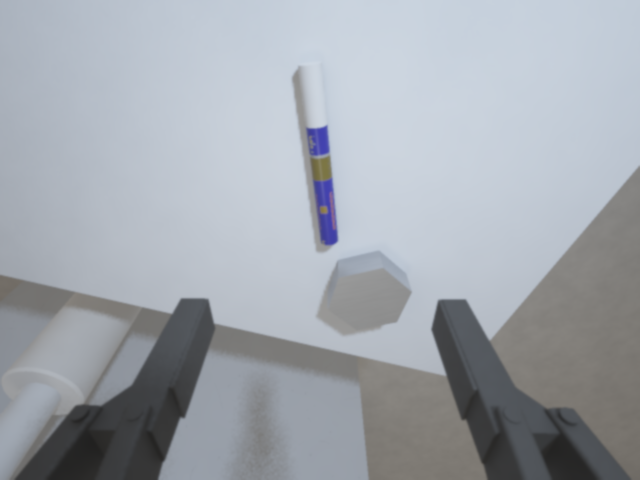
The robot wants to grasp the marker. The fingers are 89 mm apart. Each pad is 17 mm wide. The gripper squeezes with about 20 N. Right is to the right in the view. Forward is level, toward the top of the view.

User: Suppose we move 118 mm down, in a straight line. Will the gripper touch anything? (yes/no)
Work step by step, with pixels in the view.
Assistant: Path of the gripper's tip: [322, 314] to [323, 189]
Height above the table: 165 mm to 47 mm
Nothing is in the way.
Answer: no
